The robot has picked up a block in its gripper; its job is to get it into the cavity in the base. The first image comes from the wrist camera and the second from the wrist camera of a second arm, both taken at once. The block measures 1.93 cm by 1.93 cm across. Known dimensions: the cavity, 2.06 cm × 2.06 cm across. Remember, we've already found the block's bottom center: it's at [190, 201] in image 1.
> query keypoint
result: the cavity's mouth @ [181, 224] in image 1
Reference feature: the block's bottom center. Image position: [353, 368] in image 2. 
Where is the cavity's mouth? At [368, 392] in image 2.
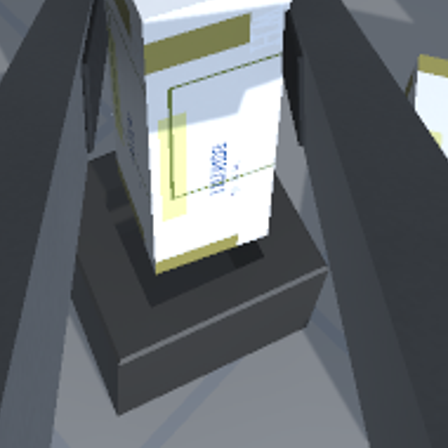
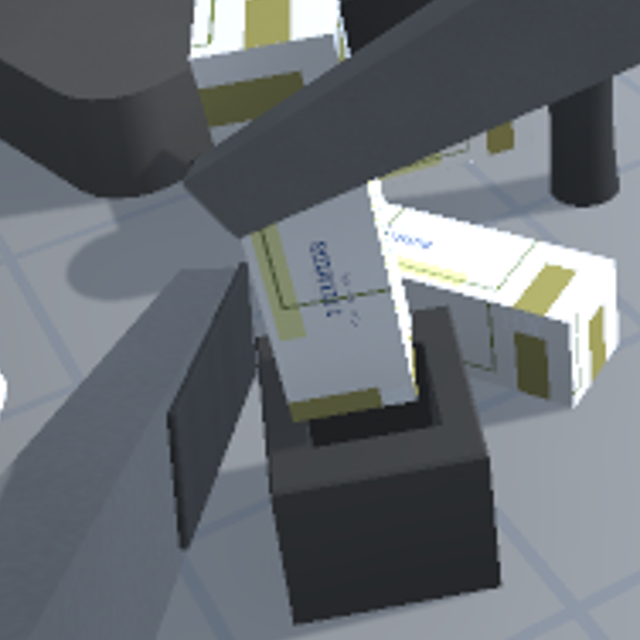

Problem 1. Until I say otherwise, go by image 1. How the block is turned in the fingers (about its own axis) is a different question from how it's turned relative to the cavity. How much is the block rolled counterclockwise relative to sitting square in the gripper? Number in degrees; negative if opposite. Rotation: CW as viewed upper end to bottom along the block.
19
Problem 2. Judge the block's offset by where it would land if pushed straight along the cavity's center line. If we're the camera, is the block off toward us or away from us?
away from us
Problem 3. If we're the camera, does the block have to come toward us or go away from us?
toward us
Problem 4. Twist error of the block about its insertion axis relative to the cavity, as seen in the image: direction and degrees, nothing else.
clockwise 5°
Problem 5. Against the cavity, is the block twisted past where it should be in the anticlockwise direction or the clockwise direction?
clockwise
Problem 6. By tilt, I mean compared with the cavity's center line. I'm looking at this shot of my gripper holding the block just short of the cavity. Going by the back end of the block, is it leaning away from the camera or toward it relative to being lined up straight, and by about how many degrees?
Away from the camera, 3°
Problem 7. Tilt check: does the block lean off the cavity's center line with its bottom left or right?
right
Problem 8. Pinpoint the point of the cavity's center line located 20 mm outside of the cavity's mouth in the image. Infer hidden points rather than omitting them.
[187, 170]
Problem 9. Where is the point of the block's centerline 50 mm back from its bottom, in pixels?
[190, 19]
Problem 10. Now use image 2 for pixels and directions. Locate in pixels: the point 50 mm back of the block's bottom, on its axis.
[287, 108]
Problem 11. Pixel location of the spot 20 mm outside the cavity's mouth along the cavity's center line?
[354, 291]
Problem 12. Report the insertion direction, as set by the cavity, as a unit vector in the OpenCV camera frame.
[0.08, 0.87, 0.49]
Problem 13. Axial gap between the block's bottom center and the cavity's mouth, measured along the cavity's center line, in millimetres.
3.3 mm
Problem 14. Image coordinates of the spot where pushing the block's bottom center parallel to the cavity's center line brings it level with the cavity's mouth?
[355, 385]
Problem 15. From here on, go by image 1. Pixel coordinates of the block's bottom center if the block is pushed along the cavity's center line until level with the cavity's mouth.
[189, 210]
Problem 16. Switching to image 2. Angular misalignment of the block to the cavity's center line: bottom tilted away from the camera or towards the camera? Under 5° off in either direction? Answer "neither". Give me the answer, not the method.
neither
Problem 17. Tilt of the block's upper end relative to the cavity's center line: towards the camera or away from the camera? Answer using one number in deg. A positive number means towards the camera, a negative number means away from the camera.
1
